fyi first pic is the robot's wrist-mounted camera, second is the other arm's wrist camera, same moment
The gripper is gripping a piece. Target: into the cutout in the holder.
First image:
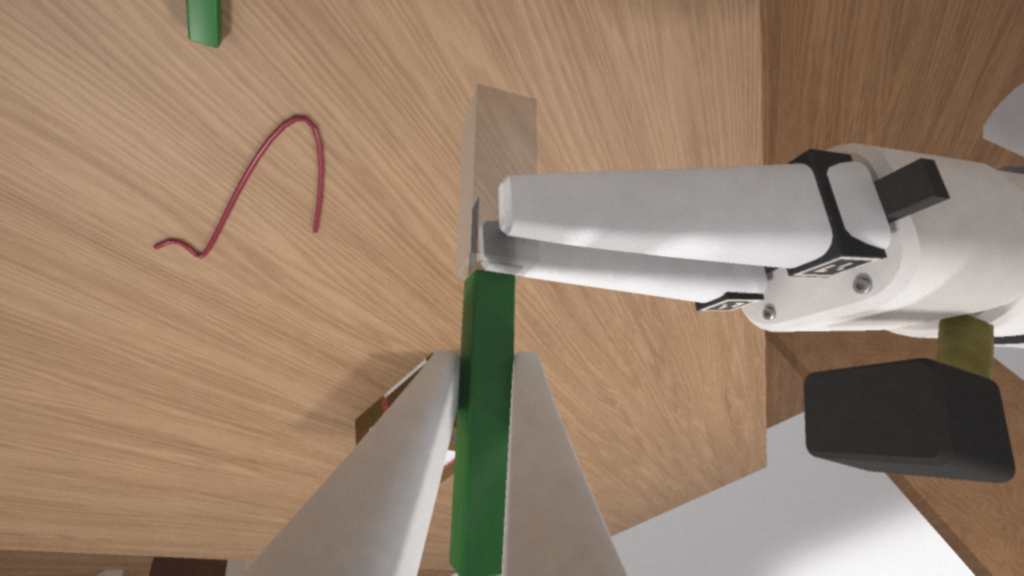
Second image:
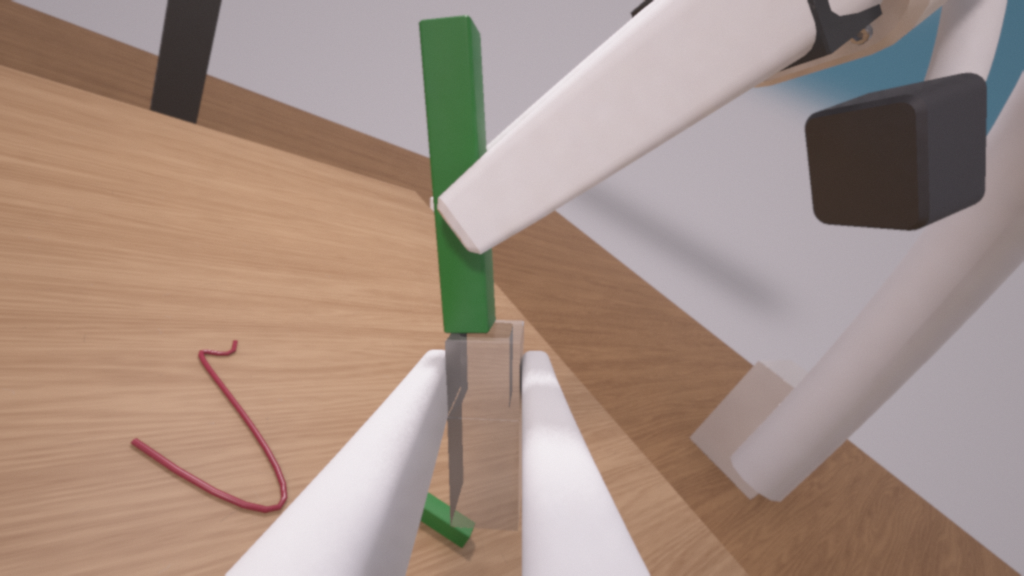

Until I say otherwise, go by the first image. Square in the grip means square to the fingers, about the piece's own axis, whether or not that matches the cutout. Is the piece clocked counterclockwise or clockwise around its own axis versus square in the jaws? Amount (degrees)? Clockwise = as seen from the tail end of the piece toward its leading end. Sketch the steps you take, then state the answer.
Across its leading end, its midline runs from [470, 274] to [507, 280]
Square in the fingers, that would run from [469, 277] to [508, 277]
So it's rolled about 24° clockwise
Answer: clockwise, 24 degrees
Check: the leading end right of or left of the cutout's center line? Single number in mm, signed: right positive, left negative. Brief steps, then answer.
Leading end at [489, 277], cutout at [495, 270]
Gap along the axis ≈ 0.4 mm
Pushed straight in, it lands at [489, 276]
Its miss has a component of 5.9 px left
Scale that way ≈ 3.63 px/mm
Offset = 5.9 / 3.63 = 1.6 mm
Answer: -1.6
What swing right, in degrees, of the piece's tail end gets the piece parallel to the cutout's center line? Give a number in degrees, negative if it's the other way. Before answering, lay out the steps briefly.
Leading end at [489, 277]
50 mm back along its center line: [482, 470]
If it were straight, that would be at [485, 471]
The difference has a component of 3.0 px left
At about 4.1 px/mm, that's 3.0 / 4.1 = 0.7 mm
Its tail end leans asin(0.7 / 50) = 1° that way, so its leading end points right
Answer: 1
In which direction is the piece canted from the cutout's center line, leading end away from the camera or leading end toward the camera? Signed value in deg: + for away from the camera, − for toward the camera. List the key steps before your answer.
If it were straight, the piece would be seen about 70° from end-on
It's seen about 73° from end-on
Its tail end leans 73 - 70 = 3° away from the camera, so its leading end points toward the camera
Answer: -3
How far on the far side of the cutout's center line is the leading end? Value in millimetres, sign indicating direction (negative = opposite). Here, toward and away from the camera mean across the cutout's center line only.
4.1
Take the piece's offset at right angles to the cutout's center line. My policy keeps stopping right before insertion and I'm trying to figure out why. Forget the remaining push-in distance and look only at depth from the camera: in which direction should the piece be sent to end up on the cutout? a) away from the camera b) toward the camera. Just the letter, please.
b
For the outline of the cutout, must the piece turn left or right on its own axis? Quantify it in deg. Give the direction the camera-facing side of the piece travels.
left, 3 degrees
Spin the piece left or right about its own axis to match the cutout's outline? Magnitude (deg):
left, 3 degrees
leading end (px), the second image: [470, 326]
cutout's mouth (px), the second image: [487, 329]
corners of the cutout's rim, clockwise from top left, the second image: [467, 321], [513, 323], [509, 338], [458, 336]
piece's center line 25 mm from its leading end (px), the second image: [464, 231]
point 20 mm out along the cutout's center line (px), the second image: [486, 253]
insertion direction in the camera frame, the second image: [0.00, 0.98, 0.22]
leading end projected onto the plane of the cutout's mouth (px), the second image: [470, 328]
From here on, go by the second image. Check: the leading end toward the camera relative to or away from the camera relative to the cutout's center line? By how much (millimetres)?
away, 1.1 mm
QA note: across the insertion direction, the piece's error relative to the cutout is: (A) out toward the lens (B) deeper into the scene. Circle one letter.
B
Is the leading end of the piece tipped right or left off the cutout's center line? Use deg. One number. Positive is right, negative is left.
3
